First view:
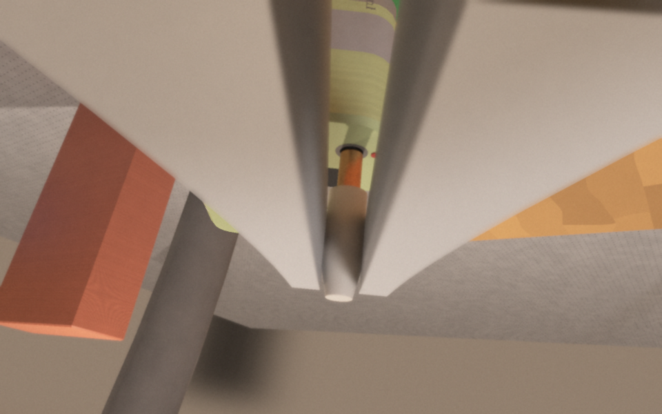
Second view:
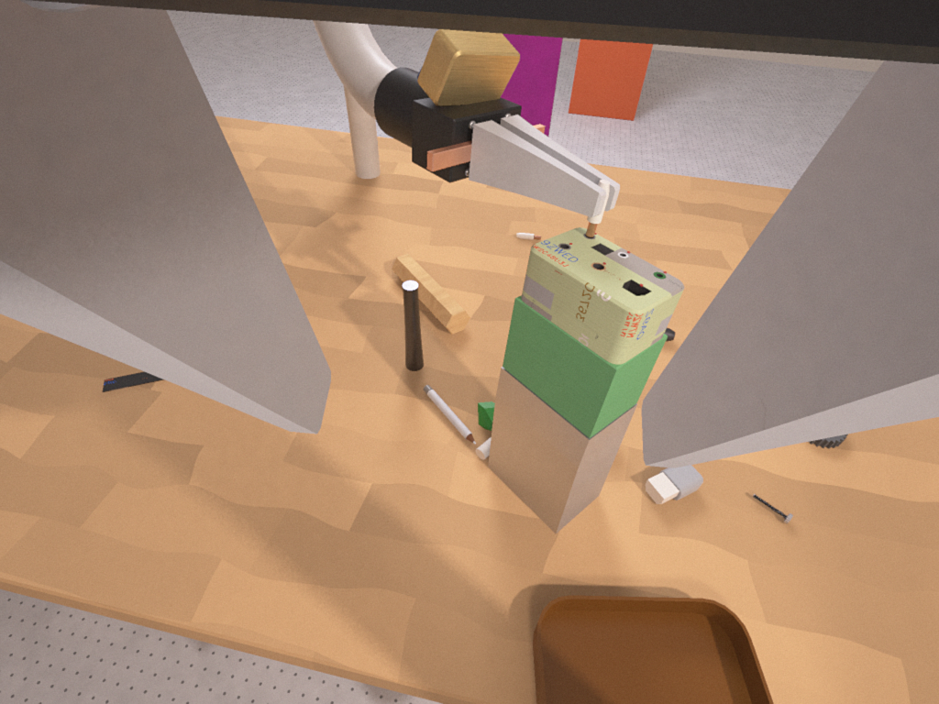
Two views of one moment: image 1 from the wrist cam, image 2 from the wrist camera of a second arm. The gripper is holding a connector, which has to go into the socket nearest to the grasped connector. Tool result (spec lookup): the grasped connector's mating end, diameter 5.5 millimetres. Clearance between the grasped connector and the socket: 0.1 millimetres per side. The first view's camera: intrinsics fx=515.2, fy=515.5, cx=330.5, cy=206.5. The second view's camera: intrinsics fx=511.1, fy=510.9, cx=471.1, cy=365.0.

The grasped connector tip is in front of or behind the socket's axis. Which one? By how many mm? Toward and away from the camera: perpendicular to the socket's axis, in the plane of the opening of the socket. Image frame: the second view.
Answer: Behind, 0.1 mm
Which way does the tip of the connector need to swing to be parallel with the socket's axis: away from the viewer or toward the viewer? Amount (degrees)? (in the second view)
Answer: 0°
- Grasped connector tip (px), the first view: [351, 152]
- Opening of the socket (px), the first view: [351, 152]
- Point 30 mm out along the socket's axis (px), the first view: [340, 271]
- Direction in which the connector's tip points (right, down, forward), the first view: [0.10, -0.92, 0.39]
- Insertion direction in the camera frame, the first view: [0.10, -0.91, 0.39]
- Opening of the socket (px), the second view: [589, 236]
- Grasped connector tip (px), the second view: [589, 236]
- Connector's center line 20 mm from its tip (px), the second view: [597, 206]
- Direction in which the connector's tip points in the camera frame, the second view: [-0.09, 0.73, 0.68]
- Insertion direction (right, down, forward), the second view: [-0.09, 0.73, 0.68]
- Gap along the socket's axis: 0.2 mm
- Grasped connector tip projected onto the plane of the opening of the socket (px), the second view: [589, 236]
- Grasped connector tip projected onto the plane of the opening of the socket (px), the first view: [351, 151]
